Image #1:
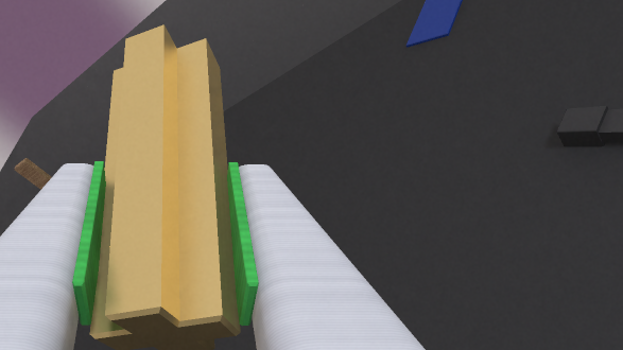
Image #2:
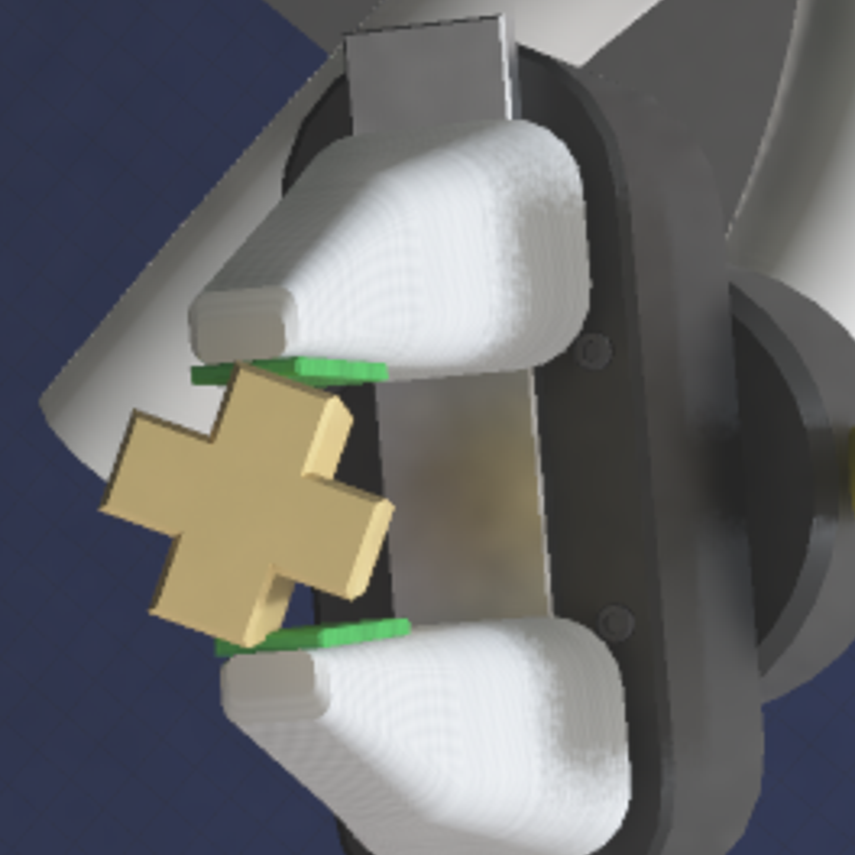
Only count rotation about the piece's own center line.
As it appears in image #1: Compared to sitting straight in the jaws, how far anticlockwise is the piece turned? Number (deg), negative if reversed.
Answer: 24
